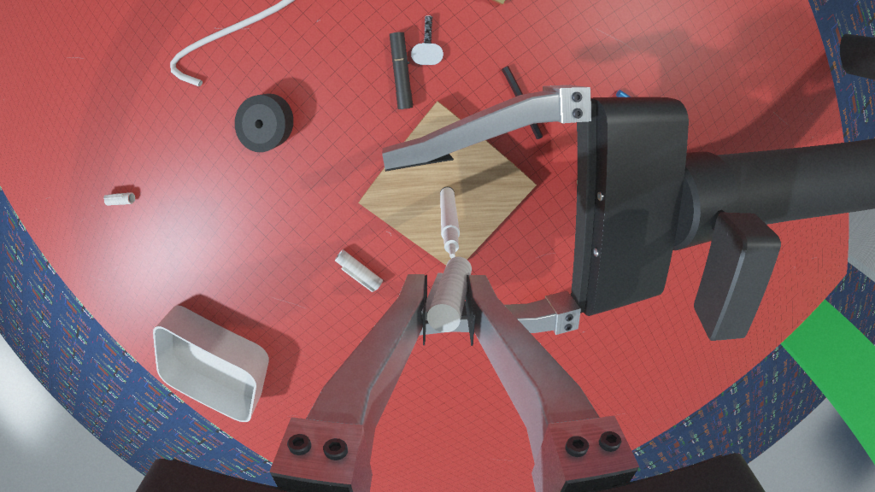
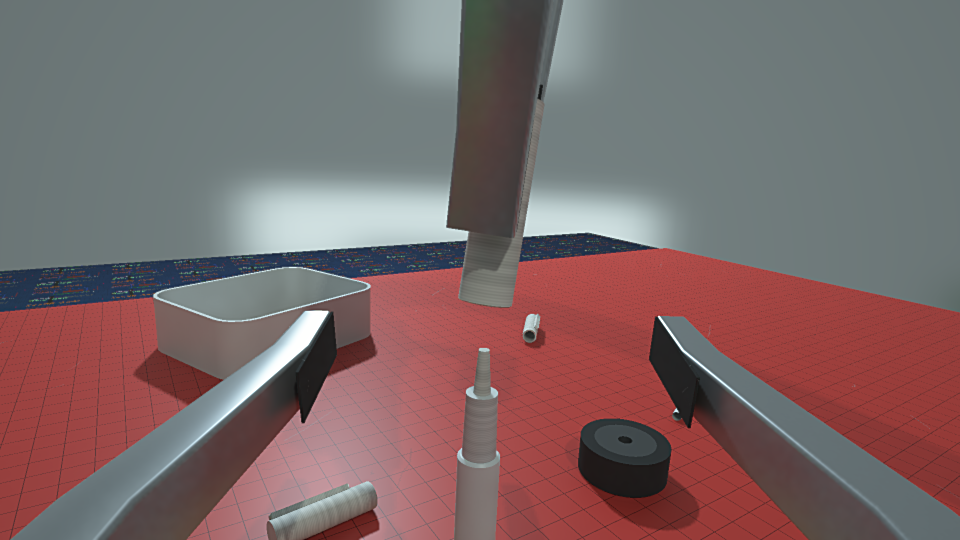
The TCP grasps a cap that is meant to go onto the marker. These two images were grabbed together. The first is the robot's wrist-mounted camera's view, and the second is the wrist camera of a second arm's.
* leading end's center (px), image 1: (458, 268)
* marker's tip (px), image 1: (452, 256)
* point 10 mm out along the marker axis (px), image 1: (453, 265)
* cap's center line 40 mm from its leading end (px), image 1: (445, 311)
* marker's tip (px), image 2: (484, 349)
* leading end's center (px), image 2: (484, 302)
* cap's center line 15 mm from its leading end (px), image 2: (495, 236)
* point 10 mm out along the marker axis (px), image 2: (486, 308)
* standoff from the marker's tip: 12.2 mm
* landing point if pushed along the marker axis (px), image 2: (482, 353)
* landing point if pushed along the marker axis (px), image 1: (457, 256)
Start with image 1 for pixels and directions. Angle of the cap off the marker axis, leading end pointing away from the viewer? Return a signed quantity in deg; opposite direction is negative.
6.3
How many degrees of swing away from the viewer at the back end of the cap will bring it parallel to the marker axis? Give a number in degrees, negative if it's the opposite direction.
6.3
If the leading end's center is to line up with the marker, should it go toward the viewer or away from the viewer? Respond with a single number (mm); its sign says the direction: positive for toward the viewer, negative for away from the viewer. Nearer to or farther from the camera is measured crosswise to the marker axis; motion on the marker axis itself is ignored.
0.4
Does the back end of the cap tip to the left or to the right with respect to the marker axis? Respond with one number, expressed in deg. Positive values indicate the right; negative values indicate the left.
-9.6
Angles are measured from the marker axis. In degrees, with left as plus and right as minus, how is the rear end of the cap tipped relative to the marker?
+9.6°
